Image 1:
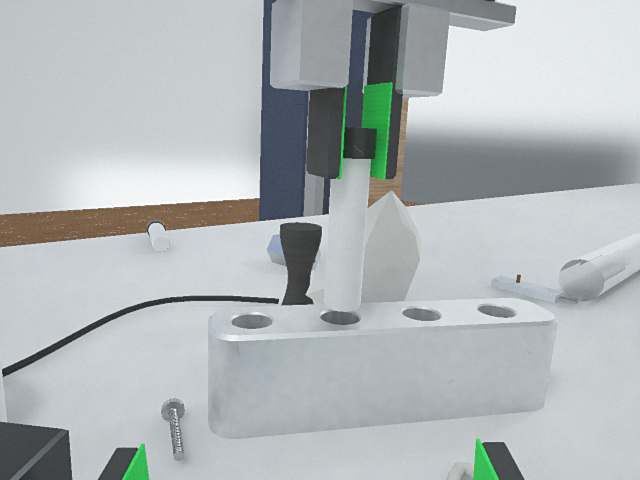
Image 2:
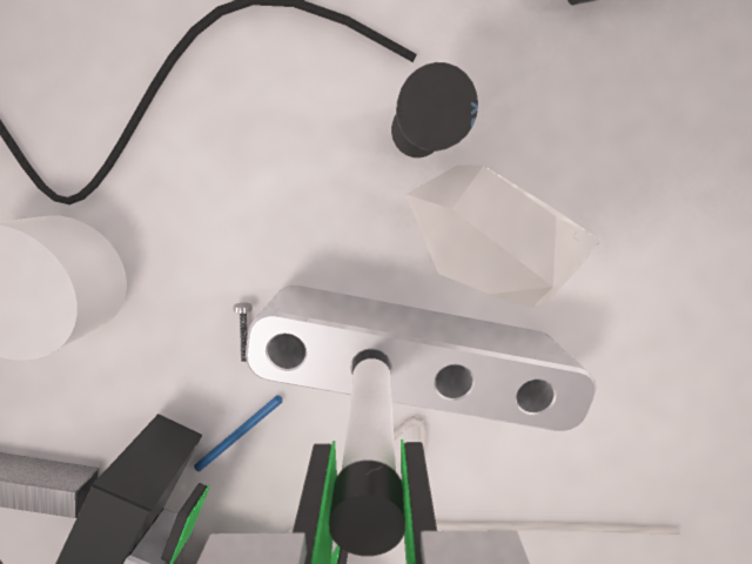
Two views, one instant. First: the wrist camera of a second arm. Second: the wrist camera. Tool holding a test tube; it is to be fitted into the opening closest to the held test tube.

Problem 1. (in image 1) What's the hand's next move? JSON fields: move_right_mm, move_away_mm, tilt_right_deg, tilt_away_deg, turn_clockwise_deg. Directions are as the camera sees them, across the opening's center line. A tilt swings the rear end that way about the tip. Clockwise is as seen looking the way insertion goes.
{"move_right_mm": -0.4, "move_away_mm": 0.1, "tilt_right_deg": 0, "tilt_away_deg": 0, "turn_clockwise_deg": 0}
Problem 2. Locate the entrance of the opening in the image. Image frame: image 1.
(340, 316)
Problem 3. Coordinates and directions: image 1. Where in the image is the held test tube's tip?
(342, 305)
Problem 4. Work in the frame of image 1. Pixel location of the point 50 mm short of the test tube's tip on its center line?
(352, 149)
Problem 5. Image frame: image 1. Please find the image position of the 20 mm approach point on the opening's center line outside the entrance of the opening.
(343, 257)
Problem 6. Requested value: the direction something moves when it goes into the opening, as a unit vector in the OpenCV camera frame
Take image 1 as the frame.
[-0.05, 0.97, 0.22]
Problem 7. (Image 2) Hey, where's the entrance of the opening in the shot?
(371, 367)
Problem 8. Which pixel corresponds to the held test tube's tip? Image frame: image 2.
(371, 373)
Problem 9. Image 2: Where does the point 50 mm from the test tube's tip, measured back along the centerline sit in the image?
(367, 498)
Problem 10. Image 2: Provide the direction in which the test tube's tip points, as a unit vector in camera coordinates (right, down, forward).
[0.01, -0.27, 0.96]
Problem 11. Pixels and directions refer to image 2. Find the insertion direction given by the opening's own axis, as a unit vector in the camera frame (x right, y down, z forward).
[0.00, -0.26, 0.96]
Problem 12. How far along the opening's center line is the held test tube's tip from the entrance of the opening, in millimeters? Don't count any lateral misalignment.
3.8 mm
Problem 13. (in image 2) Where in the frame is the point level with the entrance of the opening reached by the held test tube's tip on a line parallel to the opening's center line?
(372, 368)
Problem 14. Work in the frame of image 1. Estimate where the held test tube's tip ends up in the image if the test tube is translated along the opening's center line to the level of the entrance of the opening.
(341, 316)
